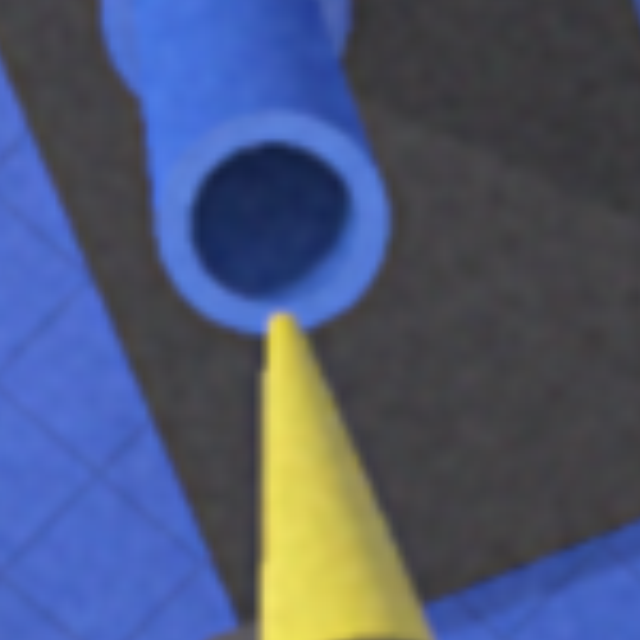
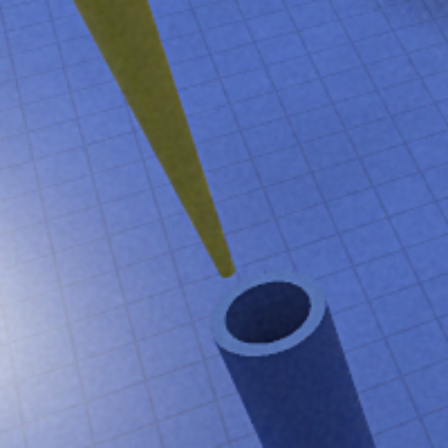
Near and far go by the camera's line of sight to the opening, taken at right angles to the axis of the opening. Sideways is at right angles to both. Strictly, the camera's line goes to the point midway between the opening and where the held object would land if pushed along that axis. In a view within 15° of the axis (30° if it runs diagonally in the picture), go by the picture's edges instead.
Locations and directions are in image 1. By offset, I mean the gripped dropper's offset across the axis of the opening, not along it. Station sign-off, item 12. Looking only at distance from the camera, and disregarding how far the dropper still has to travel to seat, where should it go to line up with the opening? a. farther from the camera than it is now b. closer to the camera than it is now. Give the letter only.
b
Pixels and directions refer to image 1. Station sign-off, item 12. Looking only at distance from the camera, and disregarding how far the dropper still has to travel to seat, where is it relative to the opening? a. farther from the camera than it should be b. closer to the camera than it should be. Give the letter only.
a
